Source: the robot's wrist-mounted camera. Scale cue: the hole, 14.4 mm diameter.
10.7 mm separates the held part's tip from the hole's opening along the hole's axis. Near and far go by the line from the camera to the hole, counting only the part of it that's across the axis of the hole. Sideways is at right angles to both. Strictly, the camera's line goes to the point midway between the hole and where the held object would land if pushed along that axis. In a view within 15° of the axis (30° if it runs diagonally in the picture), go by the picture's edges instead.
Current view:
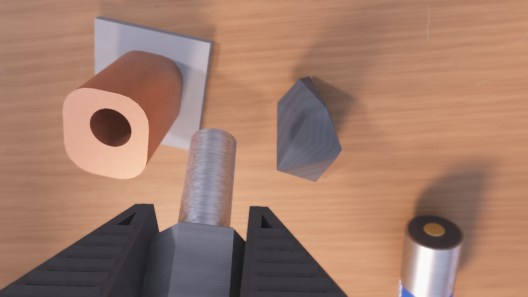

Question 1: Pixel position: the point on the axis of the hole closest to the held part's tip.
(96, 142)
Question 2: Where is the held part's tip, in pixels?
(213, 142)
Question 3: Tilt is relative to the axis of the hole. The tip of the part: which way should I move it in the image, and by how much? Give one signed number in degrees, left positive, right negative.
-18°
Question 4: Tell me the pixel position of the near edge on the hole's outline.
(119, 112)
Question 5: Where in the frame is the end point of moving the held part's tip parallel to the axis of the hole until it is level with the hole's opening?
(219, 127)
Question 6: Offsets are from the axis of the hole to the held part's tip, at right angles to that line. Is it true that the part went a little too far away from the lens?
No
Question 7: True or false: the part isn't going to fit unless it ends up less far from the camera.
False
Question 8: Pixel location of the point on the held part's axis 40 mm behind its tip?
(198, 271)
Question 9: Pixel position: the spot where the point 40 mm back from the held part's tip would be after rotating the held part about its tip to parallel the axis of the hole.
(179, 224)
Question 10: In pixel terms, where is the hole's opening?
(110, 128)
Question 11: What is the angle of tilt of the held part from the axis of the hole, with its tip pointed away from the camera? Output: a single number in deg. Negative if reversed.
-21
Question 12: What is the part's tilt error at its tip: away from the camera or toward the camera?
The tip is off by 21° toward the camera.
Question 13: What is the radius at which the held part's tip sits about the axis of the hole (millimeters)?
38 mm
